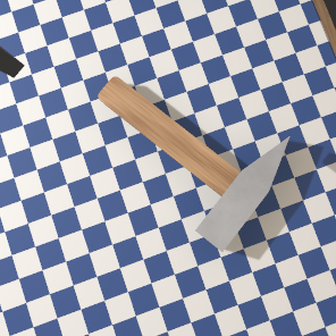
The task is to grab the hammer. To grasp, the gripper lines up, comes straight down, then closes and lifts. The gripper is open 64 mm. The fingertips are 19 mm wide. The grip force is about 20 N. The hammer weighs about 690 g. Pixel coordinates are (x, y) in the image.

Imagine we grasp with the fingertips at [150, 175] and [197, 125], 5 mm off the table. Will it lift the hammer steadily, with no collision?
No.
